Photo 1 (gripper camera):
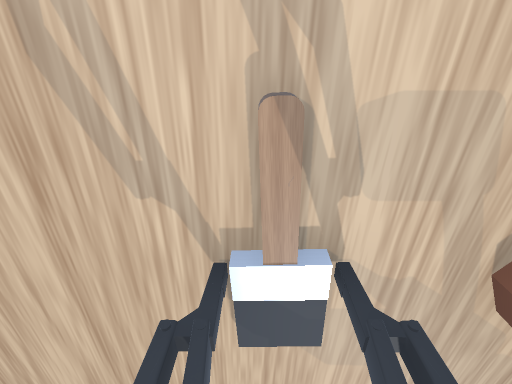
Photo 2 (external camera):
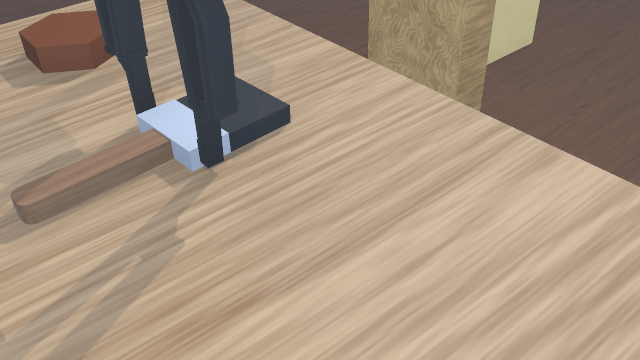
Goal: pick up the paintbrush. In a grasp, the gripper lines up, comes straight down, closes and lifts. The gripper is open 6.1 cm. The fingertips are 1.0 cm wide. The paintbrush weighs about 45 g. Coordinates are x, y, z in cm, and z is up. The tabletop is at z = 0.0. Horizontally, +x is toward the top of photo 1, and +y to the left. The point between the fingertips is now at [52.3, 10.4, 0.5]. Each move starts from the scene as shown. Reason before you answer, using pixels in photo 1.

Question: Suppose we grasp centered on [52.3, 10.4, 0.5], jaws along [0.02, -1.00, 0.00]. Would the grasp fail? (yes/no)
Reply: Open fingertips: [227, 269] and [334, 269]
Their height above the table: 0.5 cm
Way in: clear.
The fingers overlap it by 0.8 cm from their tips.
Width at the pads: 5.3 cm
Once gripped, the pads press on it head-on.
Weight: about 45 g
Center of mass: [279, 269], 0.1 cm horizontally from the middle of where it's gripped
The pads can hold that.
Answer: no

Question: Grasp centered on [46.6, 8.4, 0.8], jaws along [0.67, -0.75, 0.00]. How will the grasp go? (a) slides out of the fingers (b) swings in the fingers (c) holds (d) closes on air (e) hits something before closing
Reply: Open fingertips: [271, 354] and [346, 317]
Their height above the table: 0.8 cm
Way in: clear.
The fingers overlap it by 0.4 cm from their tips.
They meet a corner or a slope.
That's too steep for friction to hold.
Answer: a

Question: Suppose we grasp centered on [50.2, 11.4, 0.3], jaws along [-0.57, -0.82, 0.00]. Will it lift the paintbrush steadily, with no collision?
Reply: Open fingertips: [219, 270] and [301, 311]
Their height above the table: 0.3 cm
Way in: a finger hits the paintbrush at [308, 318].
Answer: No.

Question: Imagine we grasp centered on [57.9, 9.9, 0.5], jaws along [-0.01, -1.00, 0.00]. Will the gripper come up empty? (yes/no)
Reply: Open fingertips: [230, 176] and [361, 179]
Their height above the table: 0.5 cm
Way in: clear.
The fingers overlap it by 0.7 cm from their tips.
Width at the pads: 1.7 cm
Once gripped, the pads press on it head-on.
Weight: about 45 g
Center of mass: [279, 269], 5.6 cm horizontally from the middle of where it's gripped
The pads can hold that.
Answer: no
